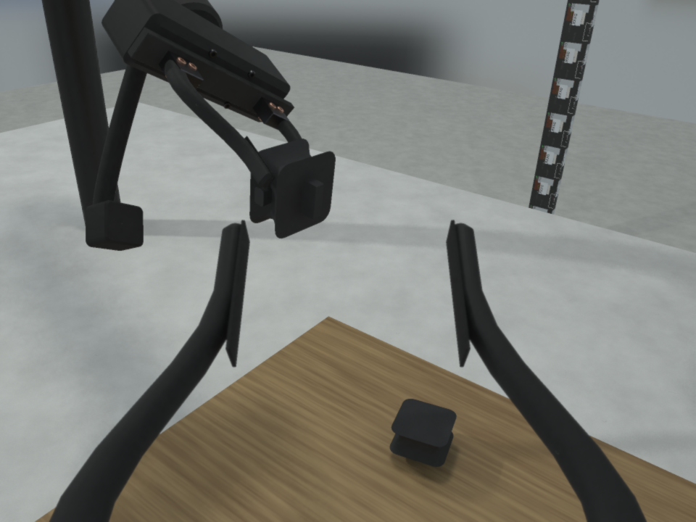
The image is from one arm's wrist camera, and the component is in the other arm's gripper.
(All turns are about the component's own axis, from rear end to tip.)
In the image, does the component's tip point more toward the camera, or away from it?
toward
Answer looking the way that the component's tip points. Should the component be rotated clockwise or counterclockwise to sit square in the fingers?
counterclockwise
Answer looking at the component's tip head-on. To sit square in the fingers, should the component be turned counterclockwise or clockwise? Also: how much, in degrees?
clockwise, 28.6 deg
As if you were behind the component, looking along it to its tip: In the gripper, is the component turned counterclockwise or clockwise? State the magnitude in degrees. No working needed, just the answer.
clockwise, 28.6 deg
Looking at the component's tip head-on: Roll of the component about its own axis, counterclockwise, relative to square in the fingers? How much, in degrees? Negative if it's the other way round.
28.6
